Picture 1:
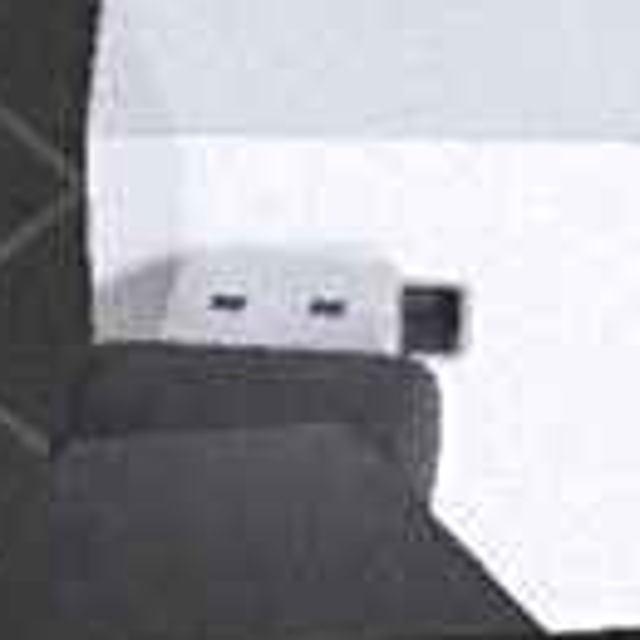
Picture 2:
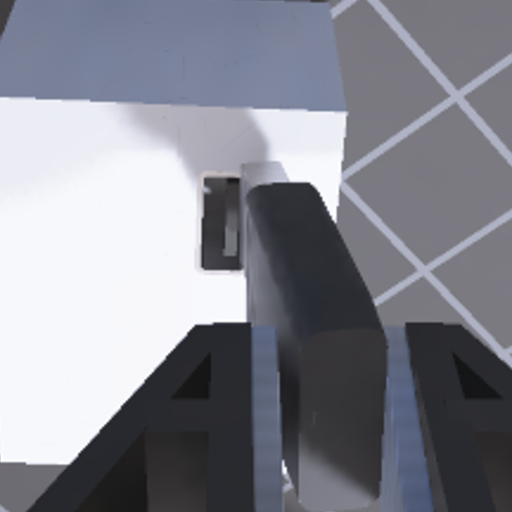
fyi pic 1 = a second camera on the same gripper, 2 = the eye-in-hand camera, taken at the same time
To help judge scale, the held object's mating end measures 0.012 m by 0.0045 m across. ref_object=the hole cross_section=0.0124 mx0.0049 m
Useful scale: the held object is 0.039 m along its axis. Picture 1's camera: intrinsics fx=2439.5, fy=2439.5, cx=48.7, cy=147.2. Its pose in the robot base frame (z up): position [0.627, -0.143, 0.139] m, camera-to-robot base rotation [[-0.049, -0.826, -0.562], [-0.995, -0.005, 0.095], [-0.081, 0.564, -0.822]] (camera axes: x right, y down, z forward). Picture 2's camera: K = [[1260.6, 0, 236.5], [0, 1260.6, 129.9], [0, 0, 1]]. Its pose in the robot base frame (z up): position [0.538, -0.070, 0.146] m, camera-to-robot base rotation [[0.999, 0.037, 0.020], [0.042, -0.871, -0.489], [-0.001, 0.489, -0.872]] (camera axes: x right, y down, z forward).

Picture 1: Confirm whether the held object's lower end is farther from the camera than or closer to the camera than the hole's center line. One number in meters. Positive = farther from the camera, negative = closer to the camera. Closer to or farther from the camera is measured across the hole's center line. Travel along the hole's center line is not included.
-0.0040
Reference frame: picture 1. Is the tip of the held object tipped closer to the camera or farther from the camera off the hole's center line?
farther
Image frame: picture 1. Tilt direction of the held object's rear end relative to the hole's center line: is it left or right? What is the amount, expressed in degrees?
left, 7 degrees
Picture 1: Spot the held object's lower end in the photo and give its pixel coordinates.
[292, 290]
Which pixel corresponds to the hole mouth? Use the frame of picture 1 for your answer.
[351, 318]
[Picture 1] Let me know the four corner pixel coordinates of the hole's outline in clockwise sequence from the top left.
[242, 282], [464, 286], [459, 354], [242, 350]
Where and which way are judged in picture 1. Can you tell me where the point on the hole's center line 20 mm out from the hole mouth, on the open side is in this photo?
[360, 565]
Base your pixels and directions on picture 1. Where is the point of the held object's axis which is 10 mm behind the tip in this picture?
[267, 383]
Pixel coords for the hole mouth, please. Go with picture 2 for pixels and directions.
[224, 224]
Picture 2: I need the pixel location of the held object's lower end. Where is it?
[260, 212]
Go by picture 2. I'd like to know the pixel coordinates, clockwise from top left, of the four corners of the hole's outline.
[203, 175], [249, 177], [243, 271], [199, 269]
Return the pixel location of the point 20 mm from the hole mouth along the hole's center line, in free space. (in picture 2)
[222, 338]
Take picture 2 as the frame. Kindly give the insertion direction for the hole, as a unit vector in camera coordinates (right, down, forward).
[0.00, -0.49, 0.87]
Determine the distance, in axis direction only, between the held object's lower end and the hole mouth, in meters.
0.0025 m
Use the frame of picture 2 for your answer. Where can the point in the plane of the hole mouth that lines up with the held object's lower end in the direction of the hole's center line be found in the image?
[260, 199]
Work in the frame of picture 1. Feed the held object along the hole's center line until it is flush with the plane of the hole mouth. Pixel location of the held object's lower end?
[292, 263]
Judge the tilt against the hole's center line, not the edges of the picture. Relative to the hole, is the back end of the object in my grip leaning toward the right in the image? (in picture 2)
Yes
